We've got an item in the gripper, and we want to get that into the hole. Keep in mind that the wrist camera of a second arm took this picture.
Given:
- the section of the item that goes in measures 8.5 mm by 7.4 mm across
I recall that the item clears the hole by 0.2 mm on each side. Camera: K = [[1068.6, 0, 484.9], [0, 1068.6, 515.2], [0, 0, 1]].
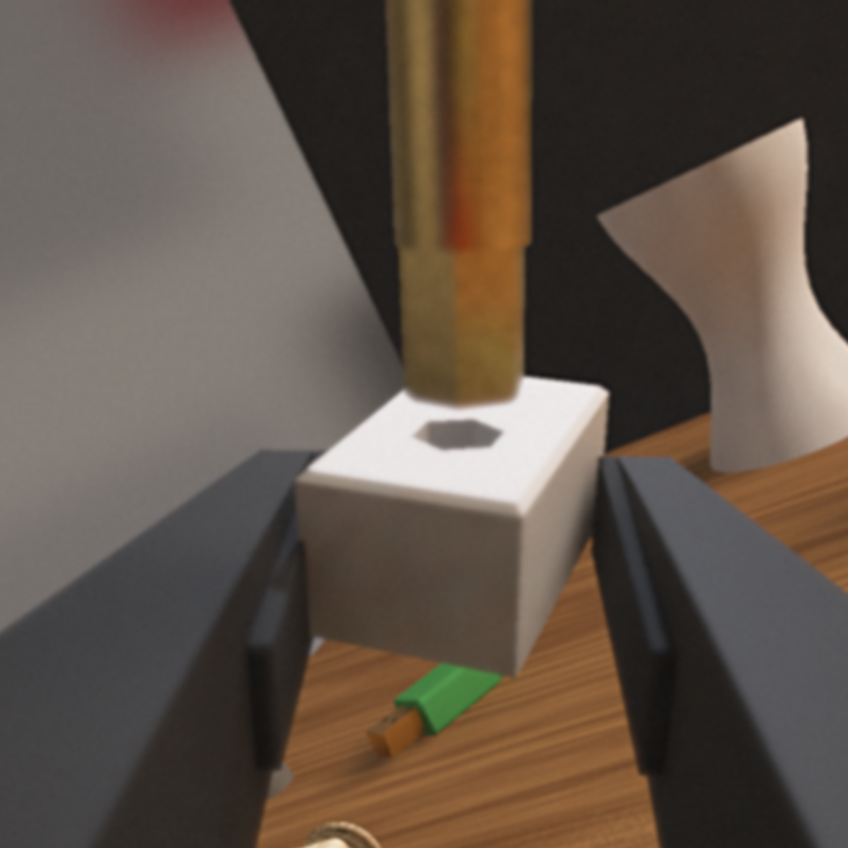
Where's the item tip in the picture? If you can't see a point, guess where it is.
[465, 395]

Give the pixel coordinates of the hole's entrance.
[458, 434]

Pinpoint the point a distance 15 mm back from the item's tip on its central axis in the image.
[461, 160]

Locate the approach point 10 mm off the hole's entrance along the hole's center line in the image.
[459, 327]

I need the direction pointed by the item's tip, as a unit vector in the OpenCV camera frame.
[0.01, 0.93, 0.36]

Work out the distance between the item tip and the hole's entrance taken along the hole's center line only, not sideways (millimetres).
11.9

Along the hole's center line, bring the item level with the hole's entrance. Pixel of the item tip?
[462, 552]

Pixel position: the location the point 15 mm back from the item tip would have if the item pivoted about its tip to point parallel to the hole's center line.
[469, 161]

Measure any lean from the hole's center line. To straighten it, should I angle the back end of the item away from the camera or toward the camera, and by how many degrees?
Toward the camera, 4 degrees

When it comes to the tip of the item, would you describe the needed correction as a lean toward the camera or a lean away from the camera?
Away

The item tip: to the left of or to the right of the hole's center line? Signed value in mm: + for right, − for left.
+0.5

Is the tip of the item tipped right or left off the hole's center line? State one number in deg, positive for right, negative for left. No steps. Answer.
+2

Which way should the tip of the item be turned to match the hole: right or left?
Left

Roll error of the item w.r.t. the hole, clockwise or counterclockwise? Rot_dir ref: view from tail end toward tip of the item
Counterclockwise

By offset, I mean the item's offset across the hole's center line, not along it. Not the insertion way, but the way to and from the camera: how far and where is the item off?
23.3 mm too close to the camera

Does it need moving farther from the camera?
Yes.
